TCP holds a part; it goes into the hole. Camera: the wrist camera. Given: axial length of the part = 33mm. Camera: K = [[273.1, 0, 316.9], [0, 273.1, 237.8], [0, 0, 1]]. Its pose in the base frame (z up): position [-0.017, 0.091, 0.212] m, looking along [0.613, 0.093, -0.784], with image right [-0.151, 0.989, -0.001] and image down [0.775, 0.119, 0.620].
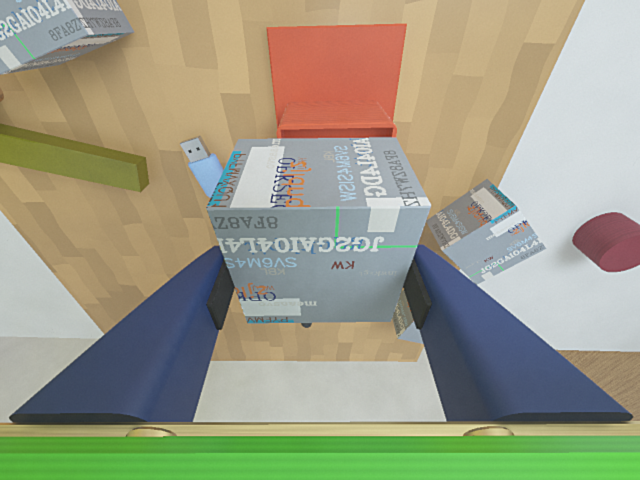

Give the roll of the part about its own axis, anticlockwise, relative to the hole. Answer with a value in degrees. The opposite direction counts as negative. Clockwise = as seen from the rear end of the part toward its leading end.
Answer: -0.8
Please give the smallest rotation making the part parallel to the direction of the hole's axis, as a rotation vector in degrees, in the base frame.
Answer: [1, -5, 0]
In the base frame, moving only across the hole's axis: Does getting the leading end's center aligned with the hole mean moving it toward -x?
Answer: no
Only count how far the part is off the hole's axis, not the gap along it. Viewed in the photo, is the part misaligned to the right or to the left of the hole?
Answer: Left
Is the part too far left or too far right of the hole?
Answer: left
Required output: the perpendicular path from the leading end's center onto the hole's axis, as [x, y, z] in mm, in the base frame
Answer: [7.3, 9.5, 0.0]
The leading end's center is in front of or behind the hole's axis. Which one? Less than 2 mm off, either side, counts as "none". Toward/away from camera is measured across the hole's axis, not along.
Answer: in front
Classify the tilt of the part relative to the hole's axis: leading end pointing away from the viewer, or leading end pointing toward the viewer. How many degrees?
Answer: 5.3° toward
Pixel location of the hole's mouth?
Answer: (335, 180)
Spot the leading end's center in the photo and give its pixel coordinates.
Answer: (317, 201)
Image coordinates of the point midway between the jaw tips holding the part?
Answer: (318, 257)
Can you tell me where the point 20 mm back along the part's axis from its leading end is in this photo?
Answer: (318, 242)
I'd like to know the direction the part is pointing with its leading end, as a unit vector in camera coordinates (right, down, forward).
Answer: [-0.01, -0.69, 0.72]
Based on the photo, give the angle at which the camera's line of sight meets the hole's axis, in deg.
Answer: 26.6
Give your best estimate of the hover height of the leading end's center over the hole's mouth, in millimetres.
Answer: 34.0
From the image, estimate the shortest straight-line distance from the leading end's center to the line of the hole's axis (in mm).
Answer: 12.0
